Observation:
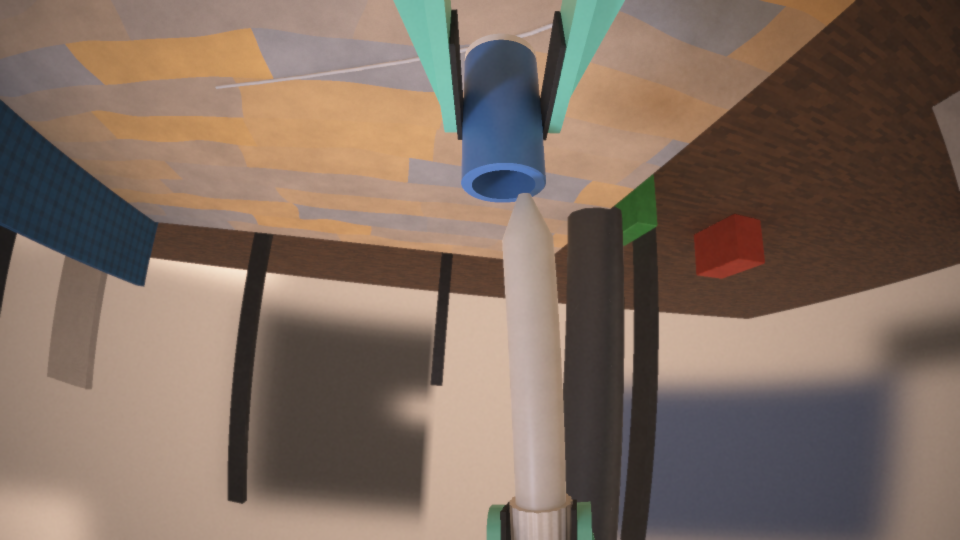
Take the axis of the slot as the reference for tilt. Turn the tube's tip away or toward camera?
away

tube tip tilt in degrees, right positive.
-2.2

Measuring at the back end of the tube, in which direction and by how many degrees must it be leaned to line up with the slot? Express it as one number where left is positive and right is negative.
+2.2°

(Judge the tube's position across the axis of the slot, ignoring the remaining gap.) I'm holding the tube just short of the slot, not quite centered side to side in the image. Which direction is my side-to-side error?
Rightward.

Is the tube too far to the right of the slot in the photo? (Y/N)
Y

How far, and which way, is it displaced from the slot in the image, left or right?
5.0 mm right
